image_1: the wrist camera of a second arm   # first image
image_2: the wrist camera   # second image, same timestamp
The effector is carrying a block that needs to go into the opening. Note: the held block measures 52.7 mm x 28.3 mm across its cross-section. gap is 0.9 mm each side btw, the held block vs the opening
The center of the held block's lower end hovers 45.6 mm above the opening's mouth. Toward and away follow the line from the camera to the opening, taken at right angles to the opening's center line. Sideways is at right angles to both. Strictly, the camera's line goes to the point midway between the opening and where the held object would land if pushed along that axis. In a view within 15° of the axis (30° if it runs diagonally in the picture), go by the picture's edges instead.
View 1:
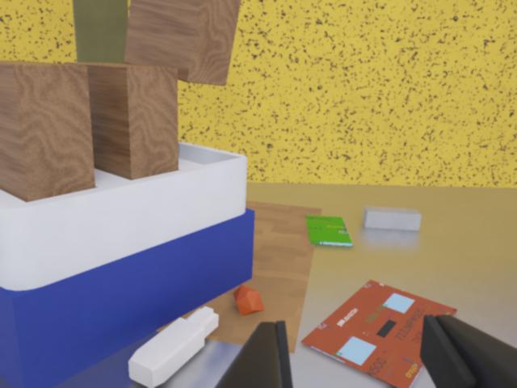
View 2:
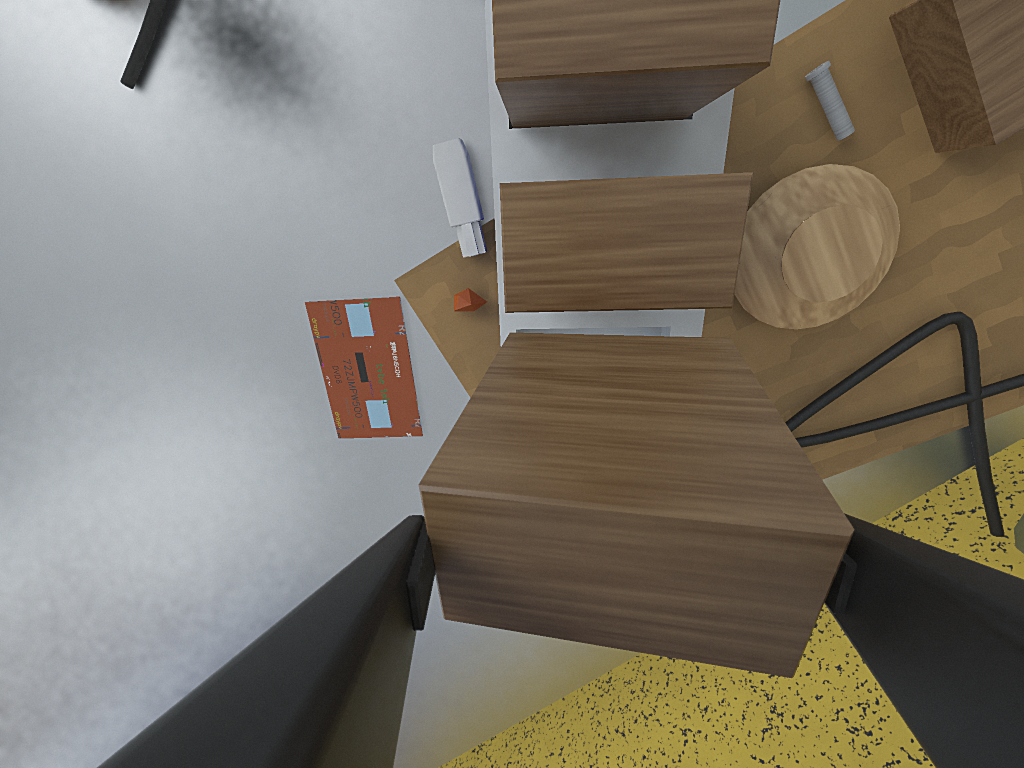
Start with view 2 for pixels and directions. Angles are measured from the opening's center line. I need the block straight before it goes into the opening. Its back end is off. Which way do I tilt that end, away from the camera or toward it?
Toward the camera.
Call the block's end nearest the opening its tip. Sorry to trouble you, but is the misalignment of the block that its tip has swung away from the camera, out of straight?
No
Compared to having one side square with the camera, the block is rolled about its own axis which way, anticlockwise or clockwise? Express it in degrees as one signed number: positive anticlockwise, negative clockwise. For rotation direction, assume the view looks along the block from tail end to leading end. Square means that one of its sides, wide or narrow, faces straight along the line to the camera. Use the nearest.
-2
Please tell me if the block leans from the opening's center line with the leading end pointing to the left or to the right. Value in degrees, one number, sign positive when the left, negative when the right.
-9
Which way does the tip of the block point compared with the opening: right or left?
Right
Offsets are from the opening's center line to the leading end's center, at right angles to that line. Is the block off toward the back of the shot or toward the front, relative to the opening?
Toward the front
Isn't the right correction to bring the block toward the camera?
No
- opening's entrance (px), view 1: (190, 153)
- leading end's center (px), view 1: (174, 74)
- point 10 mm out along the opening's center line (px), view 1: (190, 136)
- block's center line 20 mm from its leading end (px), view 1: (179, 36)
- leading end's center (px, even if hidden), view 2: (611, 385)
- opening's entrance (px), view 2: (590, 367)
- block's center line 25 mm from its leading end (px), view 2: (610, 438)
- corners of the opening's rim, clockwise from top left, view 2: (515, 329), (670, 326), (662, 404), (518, 405)
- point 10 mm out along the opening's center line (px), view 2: (593, 377)
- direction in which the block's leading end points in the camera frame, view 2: [0.20, -0.45, 0.87]
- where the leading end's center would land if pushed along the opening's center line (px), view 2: (593, 336)
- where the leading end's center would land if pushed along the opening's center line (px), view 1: (175, 155)
